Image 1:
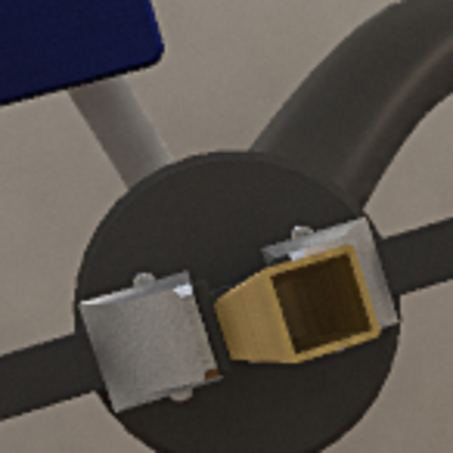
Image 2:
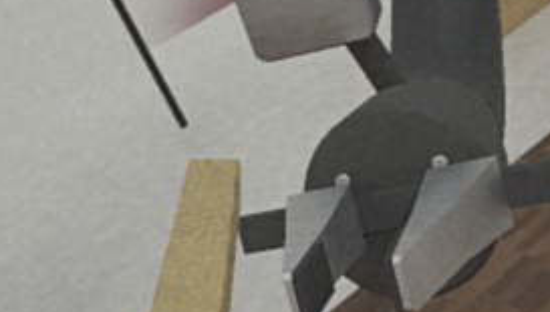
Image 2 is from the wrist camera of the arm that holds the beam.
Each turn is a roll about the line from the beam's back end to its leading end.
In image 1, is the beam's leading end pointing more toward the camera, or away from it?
Toward
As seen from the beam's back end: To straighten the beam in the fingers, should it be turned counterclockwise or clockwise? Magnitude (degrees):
0 degrees
